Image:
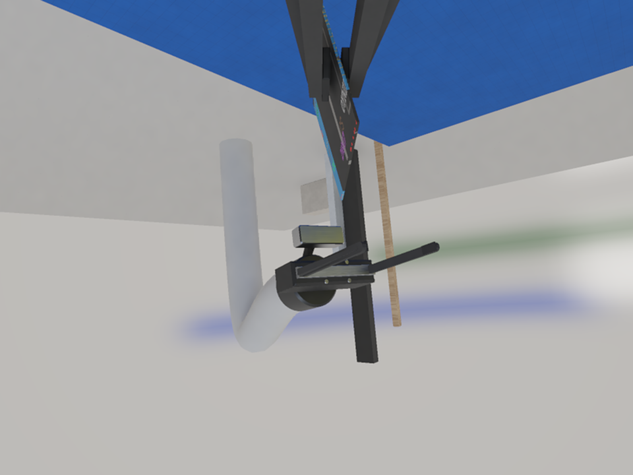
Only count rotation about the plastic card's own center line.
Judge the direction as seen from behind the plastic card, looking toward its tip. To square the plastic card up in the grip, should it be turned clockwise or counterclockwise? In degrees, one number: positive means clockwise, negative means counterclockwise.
+15.3
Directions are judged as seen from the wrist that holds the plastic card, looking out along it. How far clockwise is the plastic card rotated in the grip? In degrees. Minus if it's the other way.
-15.3
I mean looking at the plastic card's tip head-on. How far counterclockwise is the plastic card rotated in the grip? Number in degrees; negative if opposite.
-15.3
